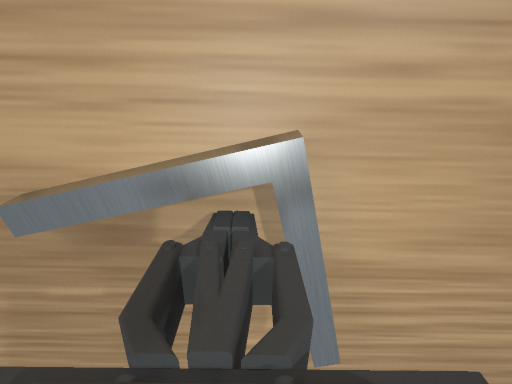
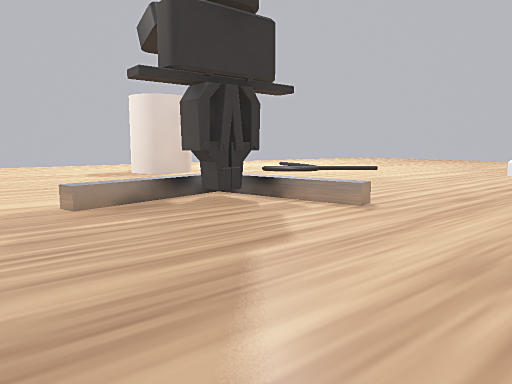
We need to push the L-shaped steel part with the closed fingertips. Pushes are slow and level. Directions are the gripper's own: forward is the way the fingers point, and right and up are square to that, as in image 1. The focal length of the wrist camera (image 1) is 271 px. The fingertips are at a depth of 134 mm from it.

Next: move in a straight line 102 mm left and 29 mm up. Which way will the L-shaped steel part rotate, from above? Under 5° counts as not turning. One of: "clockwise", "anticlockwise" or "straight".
clockwise

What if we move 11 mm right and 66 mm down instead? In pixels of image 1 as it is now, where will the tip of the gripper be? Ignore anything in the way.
(254, 328)
